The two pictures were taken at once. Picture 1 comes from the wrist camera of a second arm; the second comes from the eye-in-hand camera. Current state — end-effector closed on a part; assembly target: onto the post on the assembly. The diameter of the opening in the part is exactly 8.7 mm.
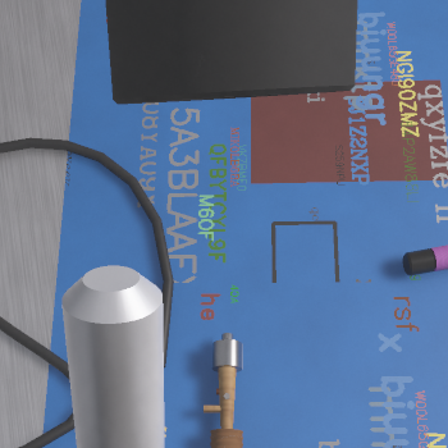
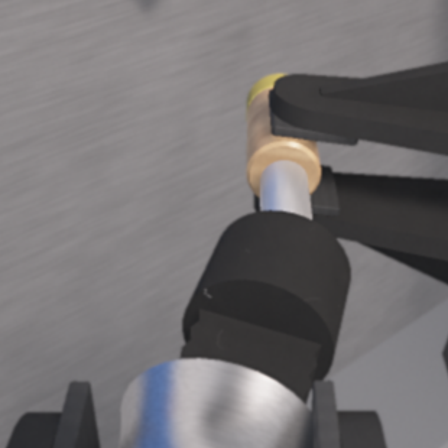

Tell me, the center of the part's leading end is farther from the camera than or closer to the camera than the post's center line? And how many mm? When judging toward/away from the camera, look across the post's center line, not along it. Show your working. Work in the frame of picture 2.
Picture 2: leading end at (282, 266), post at (289, 263)
Picture 1: leading end at (231, 97), post at (111, 278)
Let g be the gap along the axis, d the offset away from picture 2's camera, and s the offset to the right in picture 2
s ≈ -0.9 mm
In picture 2 it looks 0.3 mm out along the axis: 0.61 g + 0.79 d + 0.01 s = 0.3
In picture 1 it looks 12.5 mm out along the axis: 0.89 g - 0.06 d - 0.45 s = 12.5
Solving: g = 12.9 mm, d = -9.6 mm
Answer: 9.6 mm closer
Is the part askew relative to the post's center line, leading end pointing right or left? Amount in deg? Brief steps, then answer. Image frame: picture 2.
Leading end at (282, 266)
20 mm back along its center line: (241, 384)
If it were straight, that would be at (288, 387)
The difference has a component of 46.8 px left
At about 9.75 px/mm, that's 46.8 / 9.75 = 4.8 mm
Its rear end leans asin(4.8 / 20) = 14° that way, so its leading end points right
Answer: 14° right
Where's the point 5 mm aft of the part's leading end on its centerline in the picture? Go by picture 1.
(230, 21)
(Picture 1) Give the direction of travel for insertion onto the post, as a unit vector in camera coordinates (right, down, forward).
[0.01, 0.84, 0.54]
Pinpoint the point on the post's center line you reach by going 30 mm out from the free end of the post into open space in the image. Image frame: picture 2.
(299, 427)
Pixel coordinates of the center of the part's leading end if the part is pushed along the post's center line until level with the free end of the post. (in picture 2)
(279, 208)
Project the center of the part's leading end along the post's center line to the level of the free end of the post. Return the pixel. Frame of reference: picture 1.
(225, 260)
